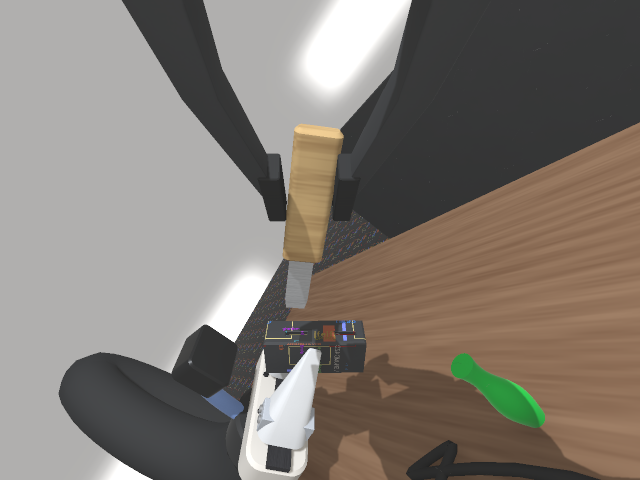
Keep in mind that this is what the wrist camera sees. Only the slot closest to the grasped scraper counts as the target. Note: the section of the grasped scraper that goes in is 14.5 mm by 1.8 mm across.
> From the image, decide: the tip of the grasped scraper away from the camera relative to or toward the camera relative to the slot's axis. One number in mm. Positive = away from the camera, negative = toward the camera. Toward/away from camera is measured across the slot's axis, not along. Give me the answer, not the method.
-6

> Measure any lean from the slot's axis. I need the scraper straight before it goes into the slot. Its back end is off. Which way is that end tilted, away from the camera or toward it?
Toward the camera.

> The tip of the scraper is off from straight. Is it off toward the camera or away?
away

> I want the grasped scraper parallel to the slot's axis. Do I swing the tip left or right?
right

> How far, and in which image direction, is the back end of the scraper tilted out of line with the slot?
7.1° to the right

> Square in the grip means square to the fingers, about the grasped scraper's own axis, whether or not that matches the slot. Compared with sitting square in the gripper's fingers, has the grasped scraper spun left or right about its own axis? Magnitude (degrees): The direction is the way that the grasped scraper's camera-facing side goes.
0.3° left

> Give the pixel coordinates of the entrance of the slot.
[296, 333]

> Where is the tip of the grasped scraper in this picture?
[295, 307]

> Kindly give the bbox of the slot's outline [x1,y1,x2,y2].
[285, 331, 307, 334]

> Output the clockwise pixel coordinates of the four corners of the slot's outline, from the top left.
[285, 331], [307, 331], [307, 334], [285, 334]

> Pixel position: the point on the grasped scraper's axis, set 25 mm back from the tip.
[299, 279]

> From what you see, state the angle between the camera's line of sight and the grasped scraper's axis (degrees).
43.9

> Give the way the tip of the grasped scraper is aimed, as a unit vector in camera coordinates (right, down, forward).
[-0.14, 0.82, 0.56]

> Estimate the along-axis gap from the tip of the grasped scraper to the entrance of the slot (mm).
30

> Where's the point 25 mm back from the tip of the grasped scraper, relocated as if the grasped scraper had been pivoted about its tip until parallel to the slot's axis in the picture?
[294, 277]

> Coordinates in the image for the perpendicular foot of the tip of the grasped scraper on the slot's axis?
[295, 301]

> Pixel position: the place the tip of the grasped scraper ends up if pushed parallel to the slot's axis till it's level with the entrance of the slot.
[296, 339]
